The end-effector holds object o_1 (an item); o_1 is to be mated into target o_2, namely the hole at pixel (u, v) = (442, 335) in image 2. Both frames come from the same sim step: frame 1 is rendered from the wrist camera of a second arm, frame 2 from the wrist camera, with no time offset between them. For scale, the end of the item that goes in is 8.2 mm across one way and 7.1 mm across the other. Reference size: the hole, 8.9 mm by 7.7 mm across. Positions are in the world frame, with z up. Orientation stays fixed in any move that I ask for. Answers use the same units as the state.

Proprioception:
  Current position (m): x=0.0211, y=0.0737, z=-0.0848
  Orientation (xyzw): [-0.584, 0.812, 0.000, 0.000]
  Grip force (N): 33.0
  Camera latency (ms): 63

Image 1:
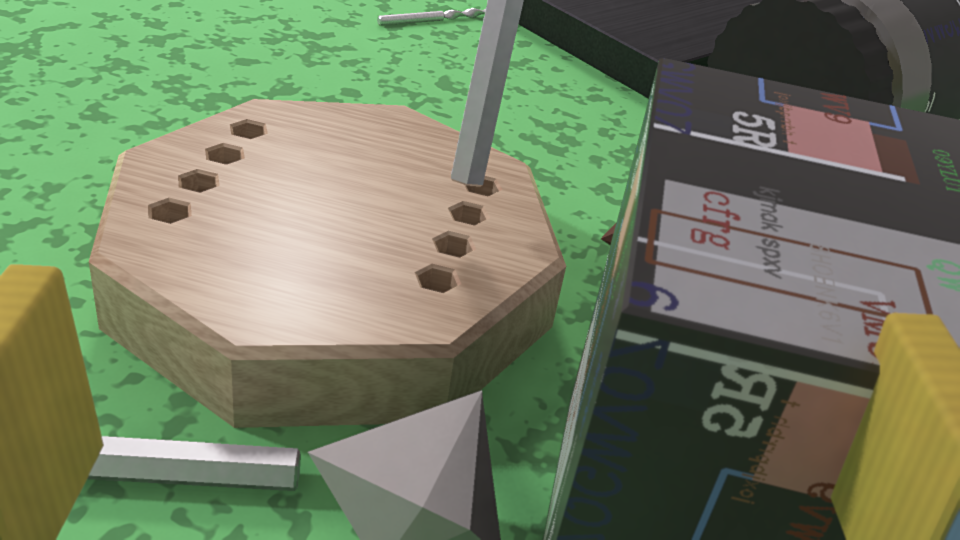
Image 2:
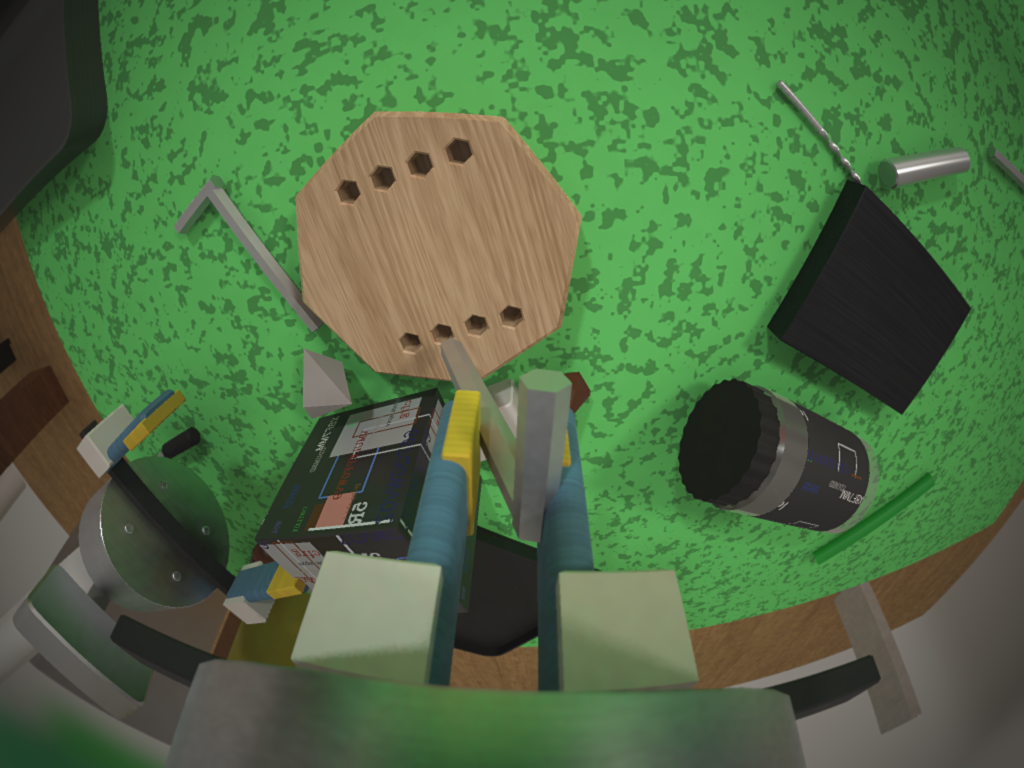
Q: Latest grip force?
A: 33.0 N
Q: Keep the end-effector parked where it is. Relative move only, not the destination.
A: x=0.0000, y=0.0000, z=0.0000
